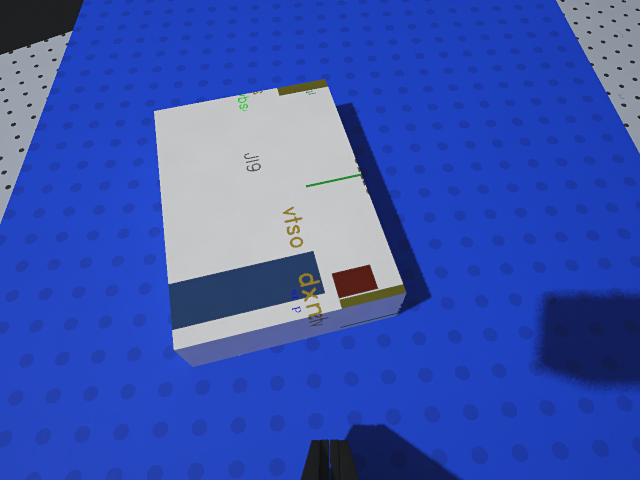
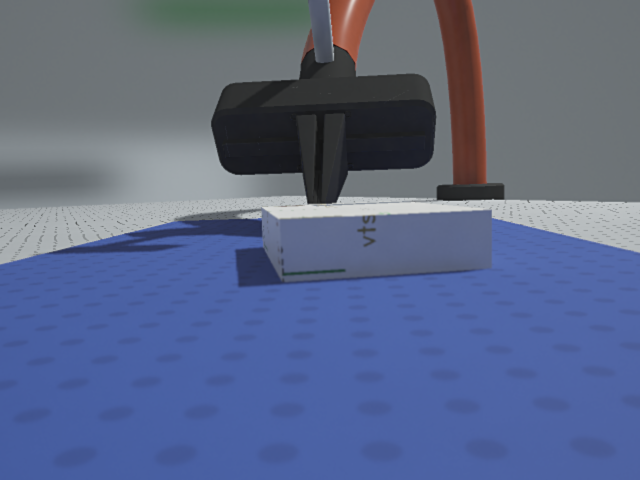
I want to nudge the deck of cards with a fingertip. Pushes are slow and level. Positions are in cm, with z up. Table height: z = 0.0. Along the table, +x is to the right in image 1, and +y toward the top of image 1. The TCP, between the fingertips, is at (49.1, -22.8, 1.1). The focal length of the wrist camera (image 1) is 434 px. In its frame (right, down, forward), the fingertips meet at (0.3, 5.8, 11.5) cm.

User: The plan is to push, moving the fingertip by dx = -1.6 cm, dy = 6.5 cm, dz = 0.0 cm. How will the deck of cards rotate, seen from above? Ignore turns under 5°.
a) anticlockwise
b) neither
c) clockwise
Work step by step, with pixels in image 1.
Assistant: The push goes from (329, 460) to (280, 247).
In image 1, it goes mostly up.
The center of mass is at (266, 205).
The push's line passes through the center of mass.
Pushing up, through the center of mass, slides it with almost no turn.
Answer: b
